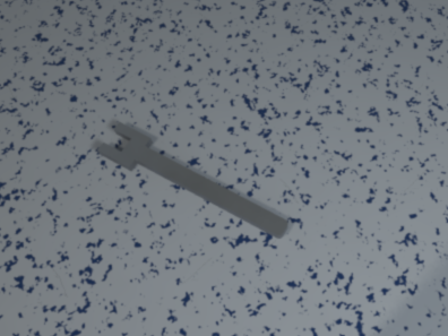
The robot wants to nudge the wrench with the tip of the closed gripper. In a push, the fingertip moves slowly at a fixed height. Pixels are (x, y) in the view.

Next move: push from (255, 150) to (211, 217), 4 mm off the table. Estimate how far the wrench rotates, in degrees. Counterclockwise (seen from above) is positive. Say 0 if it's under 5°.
-23
